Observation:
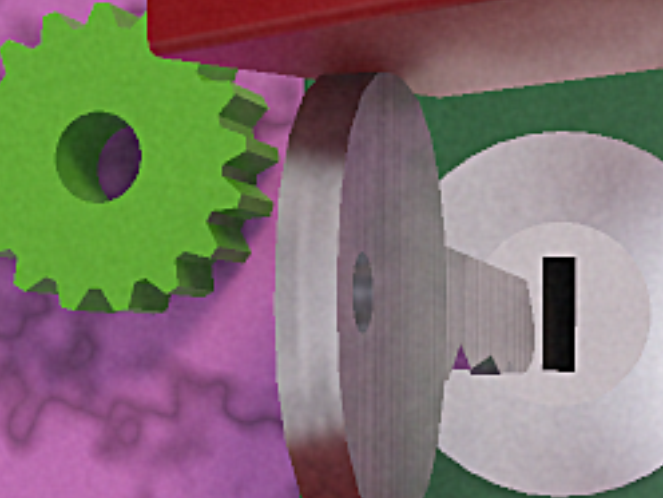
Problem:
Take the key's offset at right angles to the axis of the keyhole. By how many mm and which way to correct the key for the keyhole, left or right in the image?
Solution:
1.5 mm right
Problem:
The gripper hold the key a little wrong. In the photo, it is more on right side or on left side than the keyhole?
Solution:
Left side
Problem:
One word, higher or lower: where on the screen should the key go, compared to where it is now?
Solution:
higher
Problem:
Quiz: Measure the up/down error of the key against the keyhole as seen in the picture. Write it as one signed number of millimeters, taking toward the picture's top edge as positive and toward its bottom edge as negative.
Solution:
-2.2 mm
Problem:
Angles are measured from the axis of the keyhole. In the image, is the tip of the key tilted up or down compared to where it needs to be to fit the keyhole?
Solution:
down
